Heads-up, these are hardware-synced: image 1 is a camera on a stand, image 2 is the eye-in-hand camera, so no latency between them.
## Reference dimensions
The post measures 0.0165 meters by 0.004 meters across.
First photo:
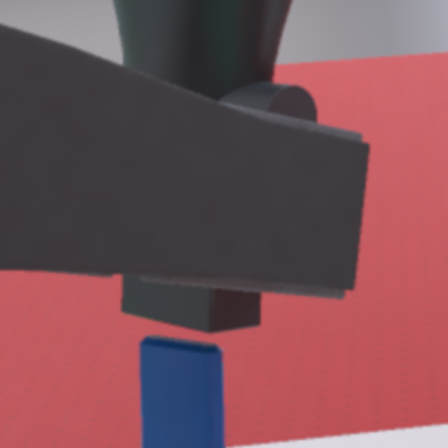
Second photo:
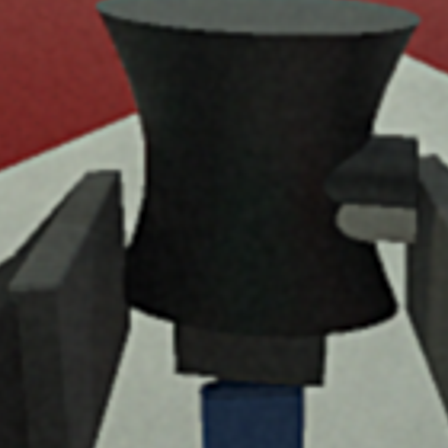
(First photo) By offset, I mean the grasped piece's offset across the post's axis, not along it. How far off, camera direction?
1 mm too far from the camera.
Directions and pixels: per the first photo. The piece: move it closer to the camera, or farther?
Closer
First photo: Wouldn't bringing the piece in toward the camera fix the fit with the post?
Yes
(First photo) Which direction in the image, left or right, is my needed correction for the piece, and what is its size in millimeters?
Left, 2 mm
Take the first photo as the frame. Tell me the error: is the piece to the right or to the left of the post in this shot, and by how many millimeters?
To the right, 2 millimeters
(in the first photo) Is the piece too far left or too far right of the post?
right
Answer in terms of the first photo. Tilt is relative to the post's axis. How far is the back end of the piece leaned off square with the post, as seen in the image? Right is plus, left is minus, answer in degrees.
2.9°
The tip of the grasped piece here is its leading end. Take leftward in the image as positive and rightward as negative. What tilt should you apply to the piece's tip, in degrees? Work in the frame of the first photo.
-2.9°
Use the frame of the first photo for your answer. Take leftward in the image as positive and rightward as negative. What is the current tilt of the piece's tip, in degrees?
2.9°
